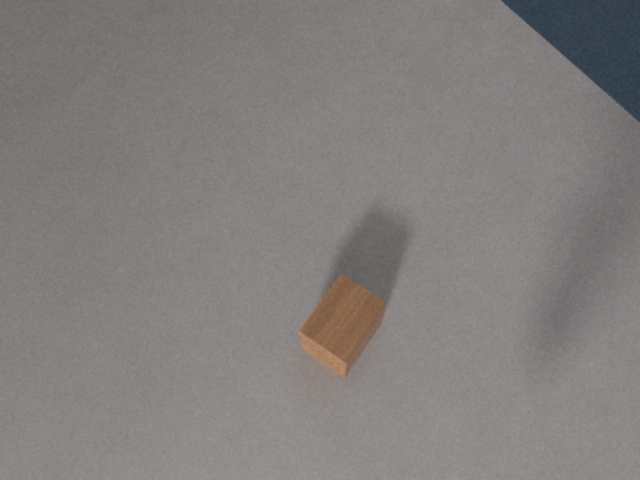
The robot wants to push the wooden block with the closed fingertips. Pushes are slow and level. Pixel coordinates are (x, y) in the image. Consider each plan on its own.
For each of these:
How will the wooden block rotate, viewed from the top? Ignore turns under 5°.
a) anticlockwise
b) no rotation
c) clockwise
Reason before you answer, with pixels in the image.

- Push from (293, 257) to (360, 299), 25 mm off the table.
Center of mass: (343, 327)
Looking along the push, its line passes 12 mm left of the center of mass.
Pushing on the left turns it clockwise.
Answer: c

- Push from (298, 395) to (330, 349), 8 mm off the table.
Center of mass: (343, 327)
The line of the push goes through the center of mass.
That leaves almost no lever to turn it.
Answer: b
